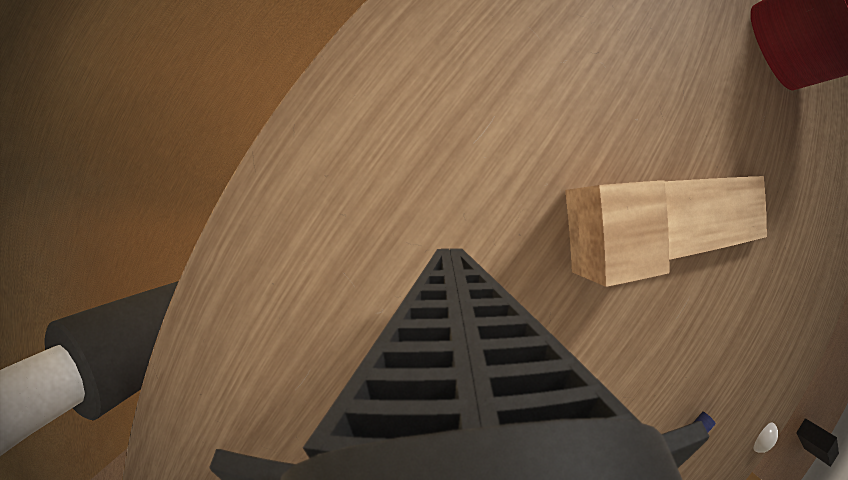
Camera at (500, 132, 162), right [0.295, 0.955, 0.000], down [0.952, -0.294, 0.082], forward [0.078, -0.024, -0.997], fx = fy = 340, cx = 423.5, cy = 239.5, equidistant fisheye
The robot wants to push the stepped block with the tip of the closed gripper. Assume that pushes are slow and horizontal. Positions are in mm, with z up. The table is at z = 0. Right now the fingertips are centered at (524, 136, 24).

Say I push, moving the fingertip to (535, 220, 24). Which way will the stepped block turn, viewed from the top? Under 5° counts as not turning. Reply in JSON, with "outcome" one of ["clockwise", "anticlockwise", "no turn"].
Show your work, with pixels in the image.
The push goes from (449, 266) to (625, 233).
In the image, it goes mostly right.
The center of mass is at (673, 220). Projected to the push's height, it's at (687, 220).
The push's line passes through the center of mass.
Pushing right, through the center of mass, slides it with almost no turn.
Answer: {"outcome": "no turn"}
